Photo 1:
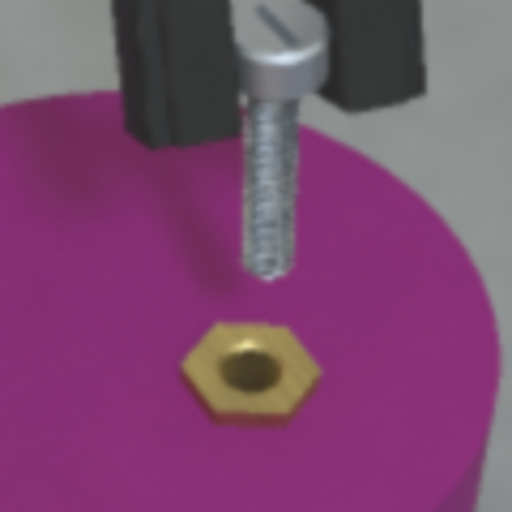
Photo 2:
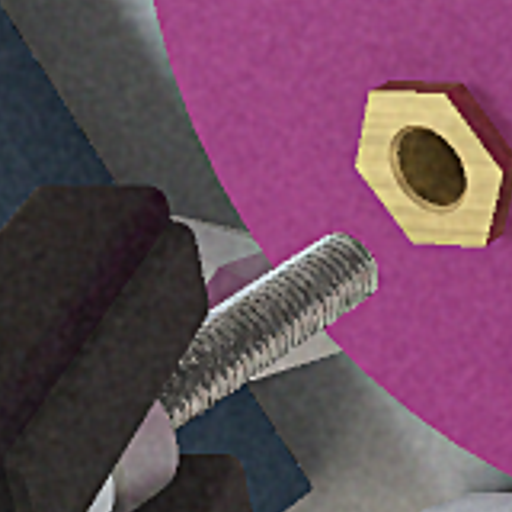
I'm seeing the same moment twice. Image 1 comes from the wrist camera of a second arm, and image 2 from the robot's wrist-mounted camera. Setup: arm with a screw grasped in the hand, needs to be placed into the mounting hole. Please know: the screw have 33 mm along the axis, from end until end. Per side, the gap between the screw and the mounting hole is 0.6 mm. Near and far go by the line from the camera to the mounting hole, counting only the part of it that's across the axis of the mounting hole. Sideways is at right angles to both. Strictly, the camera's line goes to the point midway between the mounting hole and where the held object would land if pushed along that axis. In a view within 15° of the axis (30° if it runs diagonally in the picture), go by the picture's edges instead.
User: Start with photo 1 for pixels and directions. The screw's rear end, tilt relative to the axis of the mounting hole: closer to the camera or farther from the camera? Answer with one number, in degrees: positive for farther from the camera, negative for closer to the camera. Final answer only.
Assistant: 1.7
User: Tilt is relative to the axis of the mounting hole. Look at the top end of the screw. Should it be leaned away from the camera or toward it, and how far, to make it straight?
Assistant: Toward the camera, 1.7 degrees
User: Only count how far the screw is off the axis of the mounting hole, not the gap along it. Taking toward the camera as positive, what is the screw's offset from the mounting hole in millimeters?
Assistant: -3.2 mm
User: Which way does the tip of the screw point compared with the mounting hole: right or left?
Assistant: Right
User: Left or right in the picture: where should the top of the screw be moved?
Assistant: Right
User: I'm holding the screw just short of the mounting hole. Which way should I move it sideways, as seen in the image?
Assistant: Left.
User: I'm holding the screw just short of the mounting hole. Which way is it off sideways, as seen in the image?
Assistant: Right.
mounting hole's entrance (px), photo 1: (251, 367)
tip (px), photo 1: (267, 262)
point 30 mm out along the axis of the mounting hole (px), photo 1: (268, 172)
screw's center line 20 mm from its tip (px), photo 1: (272, 122)
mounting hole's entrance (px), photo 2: (427, 169)
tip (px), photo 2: (350, 264)
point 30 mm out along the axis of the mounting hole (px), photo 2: (180, 325)
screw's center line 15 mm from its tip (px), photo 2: (227, 346)
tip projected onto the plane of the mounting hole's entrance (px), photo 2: (454, 196)
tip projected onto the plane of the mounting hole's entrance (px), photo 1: (259, 349)
